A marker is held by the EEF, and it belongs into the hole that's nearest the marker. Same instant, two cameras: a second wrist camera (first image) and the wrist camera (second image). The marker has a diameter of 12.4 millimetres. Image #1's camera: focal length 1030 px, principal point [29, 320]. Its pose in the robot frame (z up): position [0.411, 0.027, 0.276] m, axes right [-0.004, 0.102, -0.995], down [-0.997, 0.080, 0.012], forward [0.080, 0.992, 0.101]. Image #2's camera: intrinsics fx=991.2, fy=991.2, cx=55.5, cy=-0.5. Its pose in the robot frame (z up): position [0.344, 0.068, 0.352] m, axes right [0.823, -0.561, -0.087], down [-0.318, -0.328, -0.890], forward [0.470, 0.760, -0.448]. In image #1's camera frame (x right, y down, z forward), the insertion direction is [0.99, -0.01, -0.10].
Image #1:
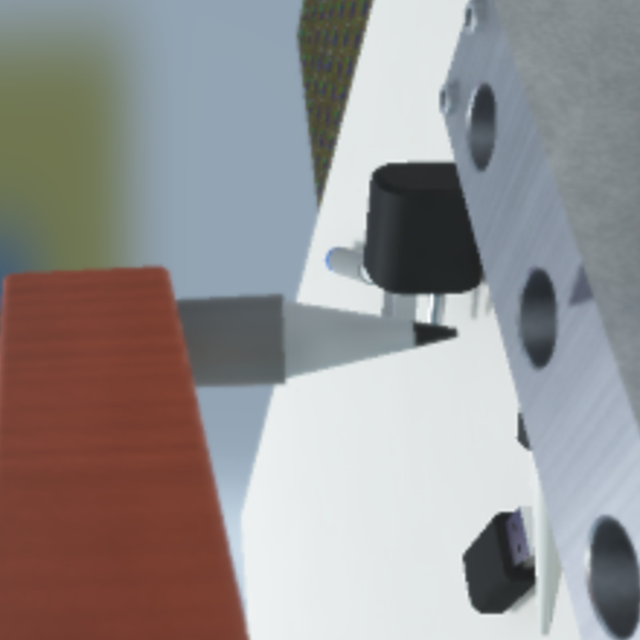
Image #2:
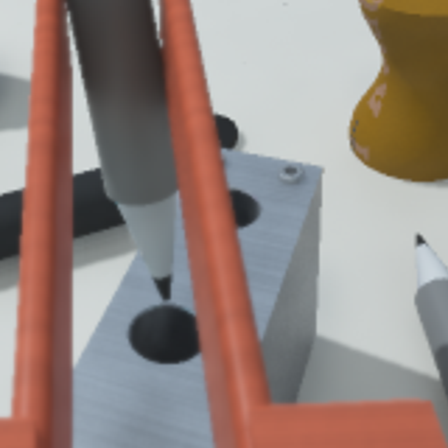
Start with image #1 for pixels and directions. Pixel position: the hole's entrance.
[536, 318]

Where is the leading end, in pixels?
[457, 332]

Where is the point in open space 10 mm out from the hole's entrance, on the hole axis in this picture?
[457, 319]

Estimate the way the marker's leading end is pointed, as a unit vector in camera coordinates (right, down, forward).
[0.96, -0.04, -0.26]

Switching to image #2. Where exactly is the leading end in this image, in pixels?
[166, 298]

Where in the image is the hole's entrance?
[167, 333]

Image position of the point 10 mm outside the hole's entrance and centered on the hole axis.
[165, 288]

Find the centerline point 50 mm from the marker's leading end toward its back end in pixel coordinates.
[112, 17]

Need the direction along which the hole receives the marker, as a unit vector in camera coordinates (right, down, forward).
[0.09, 0.89, 0.45]

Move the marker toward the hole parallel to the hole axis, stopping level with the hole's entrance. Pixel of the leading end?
[168, 347]

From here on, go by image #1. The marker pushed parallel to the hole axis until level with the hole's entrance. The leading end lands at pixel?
[544, 331]

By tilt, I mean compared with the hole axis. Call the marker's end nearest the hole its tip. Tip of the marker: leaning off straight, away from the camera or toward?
Toward

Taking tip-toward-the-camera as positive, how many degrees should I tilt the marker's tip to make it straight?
-9 degrees

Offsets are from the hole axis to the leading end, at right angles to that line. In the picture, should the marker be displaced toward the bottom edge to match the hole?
No

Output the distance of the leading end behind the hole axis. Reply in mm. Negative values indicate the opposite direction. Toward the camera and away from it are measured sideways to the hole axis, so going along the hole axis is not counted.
-3

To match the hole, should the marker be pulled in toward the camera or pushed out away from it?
Pushed out

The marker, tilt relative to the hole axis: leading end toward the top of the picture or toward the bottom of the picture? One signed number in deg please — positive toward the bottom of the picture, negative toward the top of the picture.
-2

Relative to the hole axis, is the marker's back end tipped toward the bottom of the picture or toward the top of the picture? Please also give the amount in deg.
Down, 2°
